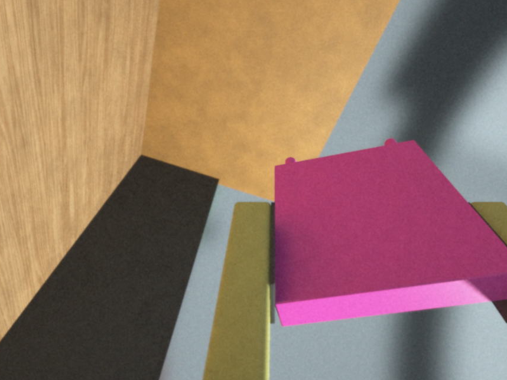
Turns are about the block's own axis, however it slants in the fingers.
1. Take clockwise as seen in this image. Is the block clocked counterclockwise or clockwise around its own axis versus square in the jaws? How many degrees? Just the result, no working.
12 degrees counterclockwise
